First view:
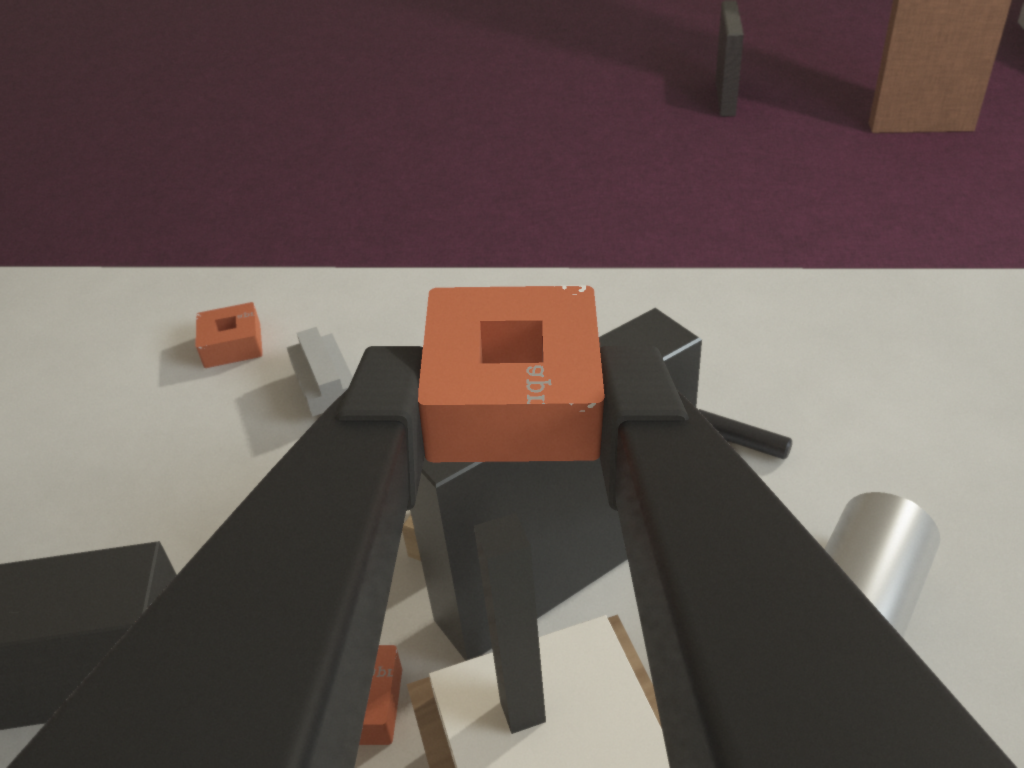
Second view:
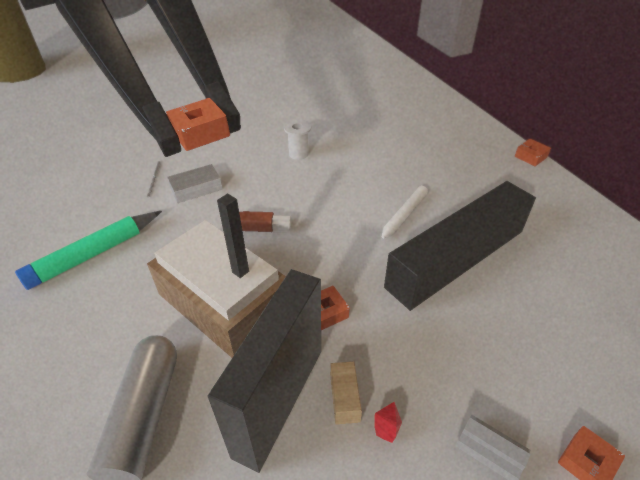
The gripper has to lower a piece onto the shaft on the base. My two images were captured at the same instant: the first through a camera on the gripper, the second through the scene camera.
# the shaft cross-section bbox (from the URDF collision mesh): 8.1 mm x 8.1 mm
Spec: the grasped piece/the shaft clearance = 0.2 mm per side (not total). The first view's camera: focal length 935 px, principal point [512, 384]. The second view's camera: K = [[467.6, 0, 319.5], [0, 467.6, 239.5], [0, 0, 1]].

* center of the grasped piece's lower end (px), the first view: [512, 400]
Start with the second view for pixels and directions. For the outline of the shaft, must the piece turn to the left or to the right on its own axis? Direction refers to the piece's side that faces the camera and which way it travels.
right
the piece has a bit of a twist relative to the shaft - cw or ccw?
cw
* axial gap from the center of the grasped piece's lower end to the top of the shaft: 40 mm
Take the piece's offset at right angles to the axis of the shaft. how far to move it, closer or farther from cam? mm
closer, 6 mm
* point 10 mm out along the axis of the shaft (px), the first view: [497, 498]
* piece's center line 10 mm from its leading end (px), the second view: [196, 116]
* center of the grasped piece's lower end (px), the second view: [201, 133]
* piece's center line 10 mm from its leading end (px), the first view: [511, 348]
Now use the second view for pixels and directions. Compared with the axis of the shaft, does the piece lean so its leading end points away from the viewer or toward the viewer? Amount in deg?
toward, 1.8°
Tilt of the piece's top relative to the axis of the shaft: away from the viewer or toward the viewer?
away
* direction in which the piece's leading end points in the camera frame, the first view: [0.02, 0.71, 0.70]
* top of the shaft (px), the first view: [501, 535]
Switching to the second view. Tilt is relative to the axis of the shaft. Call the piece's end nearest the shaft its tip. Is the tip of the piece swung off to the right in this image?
Yes.
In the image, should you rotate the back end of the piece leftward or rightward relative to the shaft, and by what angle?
Rightward, 3.4°
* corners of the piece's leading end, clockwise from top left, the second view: [171, 131], [214, 117], [231, 136], [186, 151]
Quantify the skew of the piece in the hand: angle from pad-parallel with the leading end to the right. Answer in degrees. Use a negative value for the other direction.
-1.1
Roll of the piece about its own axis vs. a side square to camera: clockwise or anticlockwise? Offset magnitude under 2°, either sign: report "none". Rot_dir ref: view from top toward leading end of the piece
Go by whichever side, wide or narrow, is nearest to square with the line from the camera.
anticlockwise
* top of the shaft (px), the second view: [226, 199]
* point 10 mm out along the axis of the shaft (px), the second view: [224, 185]
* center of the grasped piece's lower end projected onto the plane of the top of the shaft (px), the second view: [214, 194]
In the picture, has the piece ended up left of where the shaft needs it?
Yes
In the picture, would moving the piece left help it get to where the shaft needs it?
No
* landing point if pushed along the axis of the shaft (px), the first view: [528, 570]
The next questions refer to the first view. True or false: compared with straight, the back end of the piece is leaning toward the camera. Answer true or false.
true
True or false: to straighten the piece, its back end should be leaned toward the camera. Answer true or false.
false
